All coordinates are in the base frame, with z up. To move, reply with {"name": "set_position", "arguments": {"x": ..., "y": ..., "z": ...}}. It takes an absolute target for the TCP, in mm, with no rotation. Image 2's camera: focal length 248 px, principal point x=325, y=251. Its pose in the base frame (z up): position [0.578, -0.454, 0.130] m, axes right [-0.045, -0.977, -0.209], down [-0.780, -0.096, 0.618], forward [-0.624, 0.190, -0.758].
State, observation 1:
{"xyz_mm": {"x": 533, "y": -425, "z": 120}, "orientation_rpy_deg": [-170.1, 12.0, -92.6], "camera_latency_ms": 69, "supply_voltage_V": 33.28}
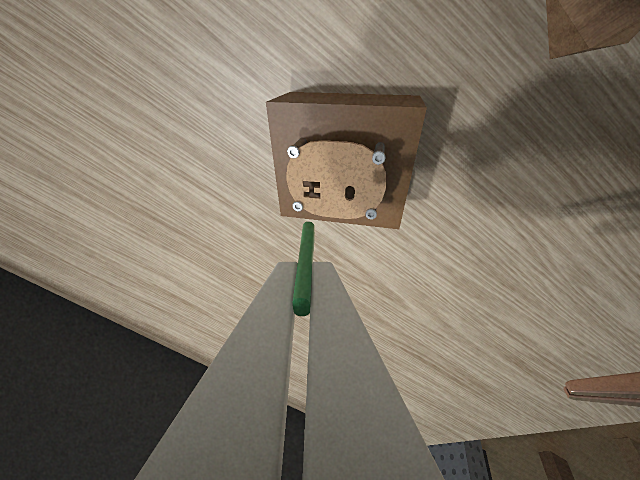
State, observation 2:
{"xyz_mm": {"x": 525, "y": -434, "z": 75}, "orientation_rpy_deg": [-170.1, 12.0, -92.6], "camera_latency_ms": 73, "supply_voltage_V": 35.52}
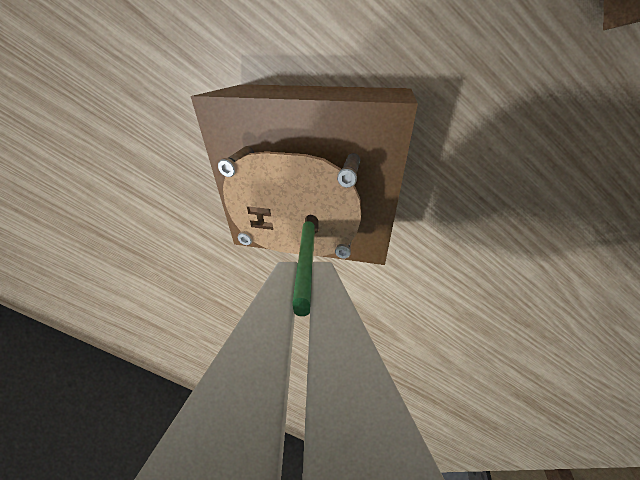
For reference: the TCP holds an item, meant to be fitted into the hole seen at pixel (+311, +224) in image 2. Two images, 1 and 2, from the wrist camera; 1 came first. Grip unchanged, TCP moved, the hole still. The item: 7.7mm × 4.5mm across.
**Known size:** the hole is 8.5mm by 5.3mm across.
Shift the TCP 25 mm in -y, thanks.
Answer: {"name": "set_position", "arguments": {"x": 525, "y": -459, "z": 75}}

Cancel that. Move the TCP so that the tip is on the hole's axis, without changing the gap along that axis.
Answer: {"name": "set_position", "arguments": {"x": 527, "y": -435, "z": 75}}

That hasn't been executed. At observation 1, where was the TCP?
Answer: {"x": 533, "y": -425, "z": 120}
